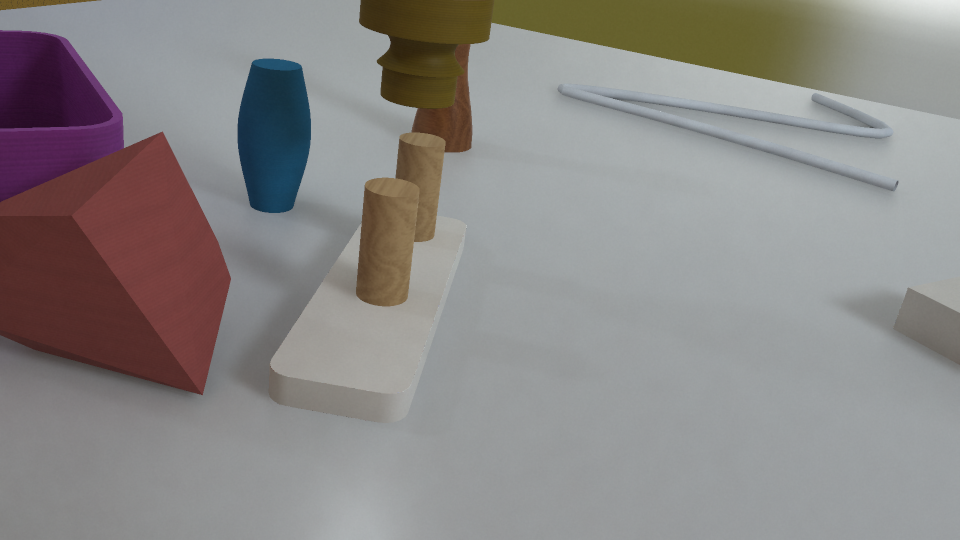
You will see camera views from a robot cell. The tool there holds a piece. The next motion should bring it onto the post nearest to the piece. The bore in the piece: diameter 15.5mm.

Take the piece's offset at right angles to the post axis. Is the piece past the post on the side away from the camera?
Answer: No

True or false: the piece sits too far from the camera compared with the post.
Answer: False

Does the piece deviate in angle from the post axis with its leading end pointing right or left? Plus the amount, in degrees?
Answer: 0.0°

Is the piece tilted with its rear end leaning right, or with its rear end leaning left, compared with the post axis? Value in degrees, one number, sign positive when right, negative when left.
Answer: 0.0

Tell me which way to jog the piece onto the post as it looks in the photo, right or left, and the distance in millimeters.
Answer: Right, 2.9 millimeters

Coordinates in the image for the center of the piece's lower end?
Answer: [417, 98]

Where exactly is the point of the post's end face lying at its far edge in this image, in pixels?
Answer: [423, 133]

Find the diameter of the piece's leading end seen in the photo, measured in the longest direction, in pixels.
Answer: 75

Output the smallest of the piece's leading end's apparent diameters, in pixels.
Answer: 18

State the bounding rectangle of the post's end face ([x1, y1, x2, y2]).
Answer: [399, 132, 445, 146]

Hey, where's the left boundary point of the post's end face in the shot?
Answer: [399, 136]

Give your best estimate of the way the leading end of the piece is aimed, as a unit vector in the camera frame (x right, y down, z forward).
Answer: [-0.13, 0.90, 0.41]

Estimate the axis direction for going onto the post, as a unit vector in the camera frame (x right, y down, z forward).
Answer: [-0.13, 0.90, 0.41]

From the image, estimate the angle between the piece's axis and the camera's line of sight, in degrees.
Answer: 75.9

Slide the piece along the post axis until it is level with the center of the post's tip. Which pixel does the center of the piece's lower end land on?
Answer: [412, 142]
